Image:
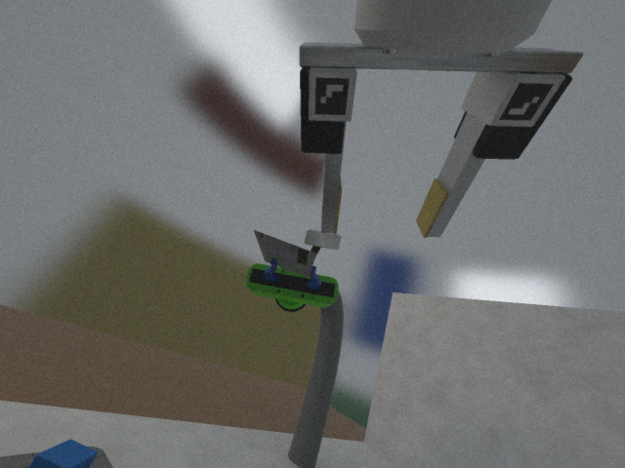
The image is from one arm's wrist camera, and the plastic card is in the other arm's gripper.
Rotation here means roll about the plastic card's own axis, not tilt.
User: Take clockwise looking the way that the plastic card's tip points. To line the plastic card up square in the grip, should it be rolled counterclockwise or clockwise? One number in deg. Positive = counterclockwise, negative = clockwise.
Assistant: -11
